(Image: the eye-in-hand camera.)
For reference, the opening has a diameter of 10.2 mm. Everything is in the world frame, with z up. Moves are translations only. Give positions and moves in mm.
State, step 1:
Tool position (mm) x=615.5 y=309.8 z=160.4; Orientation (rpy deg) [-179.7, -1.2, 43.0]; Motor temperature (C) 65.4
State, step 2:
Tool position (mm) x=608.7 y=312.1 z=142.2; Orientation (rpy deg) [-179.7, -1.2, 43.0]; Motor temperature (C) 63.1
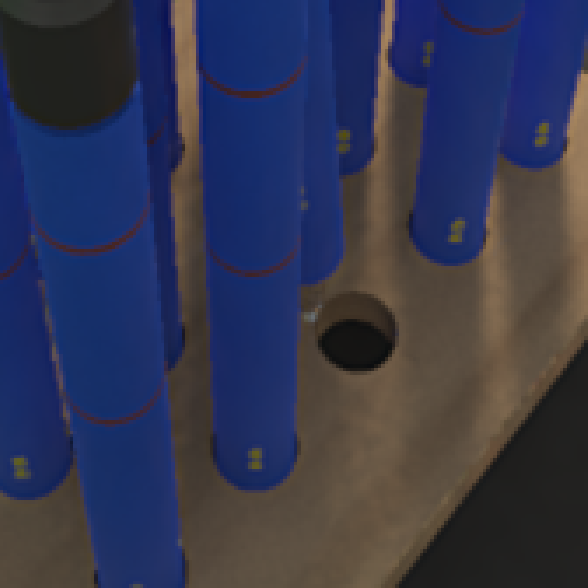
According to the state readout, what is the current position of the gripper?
x=608.7 y=312.1 z=142.2

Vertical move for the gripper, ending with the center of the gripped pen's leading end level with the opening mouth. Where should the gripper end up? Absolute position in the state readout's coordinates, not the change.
x=608.7 y=312.1 z=139.6

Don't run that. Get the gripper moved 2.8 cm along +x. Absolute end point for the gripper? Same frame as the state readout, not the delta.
x=636.7 y=312.1 z=142.2

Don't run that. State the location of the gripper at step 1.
x=615.5 y=309.8 z=160.4

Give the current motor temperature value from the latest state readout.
63.1 C
